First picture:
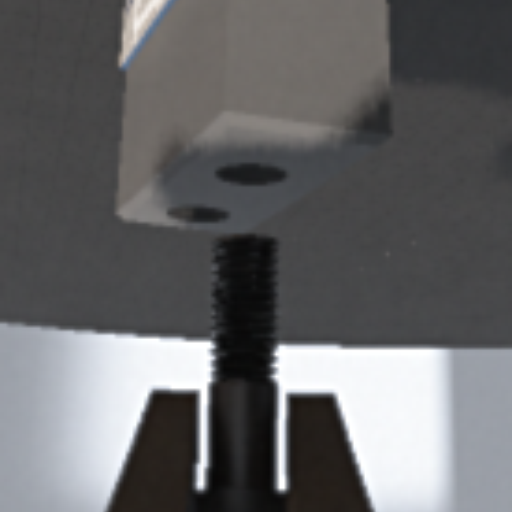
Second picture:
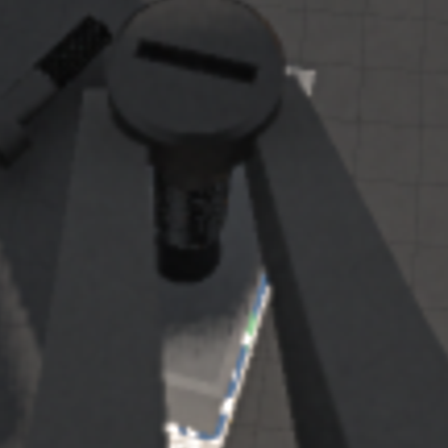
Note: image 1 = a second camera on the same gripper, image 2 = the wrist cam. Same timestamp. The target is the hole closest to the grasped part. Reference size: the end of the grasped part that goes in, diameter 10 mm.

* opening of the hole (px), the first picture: (251, 174)
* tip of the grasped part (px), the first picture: (246, 241)
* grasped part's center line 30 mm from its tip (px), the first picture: (242, 452)
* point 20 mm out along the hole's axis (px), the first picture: (248, 311)
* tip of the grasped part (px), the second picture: (189, 218)
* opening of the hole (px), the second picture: (185, 251)
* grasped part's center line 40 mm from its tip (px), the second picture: (195, 78)
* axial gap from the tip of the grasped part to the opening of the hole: 9.7 mm
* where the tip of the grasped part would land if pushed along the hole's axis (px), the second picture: (188, 242)
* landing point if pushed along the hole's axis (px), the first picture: (248, 177)
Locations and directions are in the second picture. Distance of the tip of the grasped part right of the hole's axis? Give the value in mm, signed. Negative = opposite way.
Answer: 0.3
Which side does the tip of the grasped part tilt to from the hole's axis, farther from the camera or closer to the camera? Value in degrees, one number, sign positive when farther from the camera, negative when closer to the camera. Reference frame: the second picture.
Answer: 0.0
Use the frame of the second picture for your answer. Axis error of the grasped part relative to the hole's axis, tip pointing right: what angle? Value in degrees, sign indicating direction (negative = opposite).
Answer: 0.0
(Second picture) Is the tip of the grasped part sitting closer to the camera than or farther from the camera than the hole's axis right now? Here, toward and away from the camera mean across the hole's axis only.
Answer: farther
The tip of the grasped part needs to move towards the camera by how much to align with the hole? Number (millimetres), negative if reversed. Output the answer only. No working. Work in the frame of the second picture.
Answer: 1.3
